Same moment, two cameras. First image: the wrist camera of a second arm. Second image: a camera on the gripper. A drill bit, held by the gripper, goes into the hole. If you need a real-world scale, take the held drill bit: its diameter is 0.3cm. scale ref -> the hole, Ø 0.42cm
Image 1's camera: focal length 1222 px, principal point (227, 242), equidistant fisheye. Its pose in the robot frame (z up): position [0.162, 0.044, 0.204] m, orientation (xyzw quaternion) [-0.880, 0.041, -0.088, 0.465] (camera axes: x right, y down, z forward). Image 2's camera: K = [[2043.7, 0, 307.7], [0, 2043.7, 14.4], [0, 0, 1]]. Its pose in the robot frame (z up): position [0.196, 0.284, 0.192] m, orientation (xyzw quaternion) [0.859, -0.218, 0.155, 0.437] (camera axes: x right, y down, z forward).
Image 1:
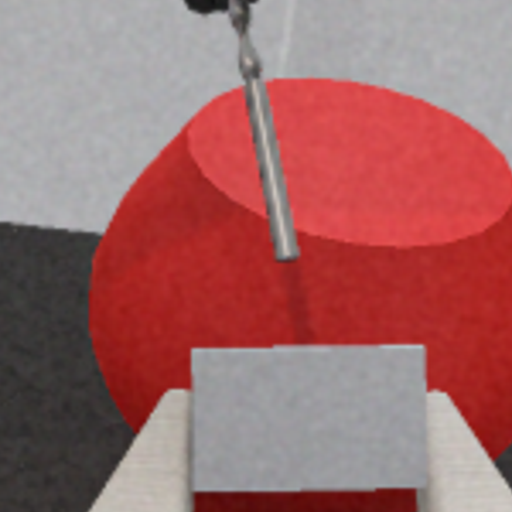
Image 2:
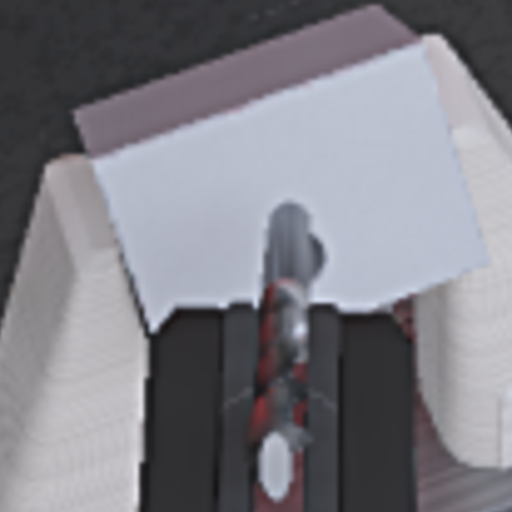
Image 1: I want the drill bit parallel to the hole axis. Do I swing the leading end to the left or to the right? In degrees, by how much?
left, 9.7 degrees

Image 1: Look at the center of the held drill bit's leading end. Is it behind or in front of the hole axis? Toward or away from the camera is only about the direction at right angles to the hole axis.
behind

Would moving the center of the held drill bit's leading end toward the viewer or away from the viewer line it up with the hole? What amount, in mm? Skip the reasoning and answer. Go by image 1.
toward, 6.6 mm

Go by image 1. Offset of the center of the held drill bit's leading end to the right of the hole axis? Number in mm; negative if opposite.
-1.0

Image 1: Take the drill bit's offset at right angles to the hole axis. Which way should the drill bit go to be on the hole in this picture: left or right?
right

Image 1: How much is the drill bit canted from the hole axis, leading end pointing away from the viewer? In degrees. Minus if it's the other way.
-7.6

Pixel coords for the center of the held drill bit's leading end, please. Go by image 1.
(288, 260)

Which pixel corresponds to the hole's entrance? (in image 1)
(297, 347)

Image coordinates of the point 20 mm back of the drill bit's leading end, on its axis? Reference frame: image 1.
(258, 108)

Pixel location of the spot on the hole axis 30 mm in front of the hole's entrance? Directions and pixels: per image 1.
(293, 93)

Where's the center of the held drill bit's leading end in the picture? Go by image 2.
(289, 222)

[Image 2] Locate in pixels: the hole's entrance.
(298, 259)

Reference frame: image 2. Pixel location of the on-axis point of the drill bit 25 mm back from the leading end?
(284, 312)

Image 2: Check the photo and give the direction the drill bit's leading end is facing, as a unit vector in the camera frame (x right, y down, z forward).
[0.00, -0.10, 0.99]

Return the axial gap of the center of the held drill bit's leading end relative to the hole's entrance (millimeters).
10.8 mm

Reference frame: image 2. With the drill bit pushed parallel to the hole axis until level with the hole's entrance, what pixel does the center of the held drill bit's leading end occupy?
(262, 181)

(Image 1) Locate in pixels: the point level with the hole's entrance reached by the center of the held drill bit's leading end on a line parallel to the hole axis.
(289, 349)

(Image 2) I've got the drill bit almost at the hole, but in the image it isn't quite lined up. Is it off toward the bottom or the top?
top

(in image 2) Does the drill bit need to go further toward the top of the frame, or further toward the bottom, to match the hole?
Further toward the bottom
